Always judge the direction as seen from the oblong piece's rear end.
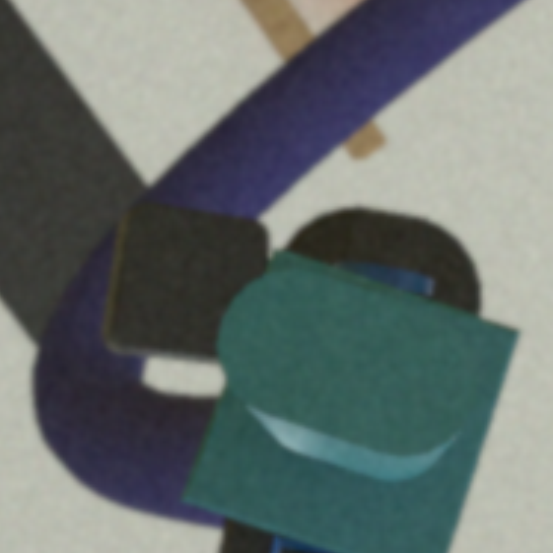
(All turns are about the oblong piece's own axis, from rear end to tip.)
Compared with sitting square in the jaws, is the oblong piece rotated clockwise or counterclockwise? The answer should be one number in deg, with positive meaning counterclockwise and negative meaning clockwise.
9
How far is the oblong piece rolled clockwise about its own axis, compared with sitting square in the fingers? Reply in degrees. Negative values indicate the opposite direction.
-9
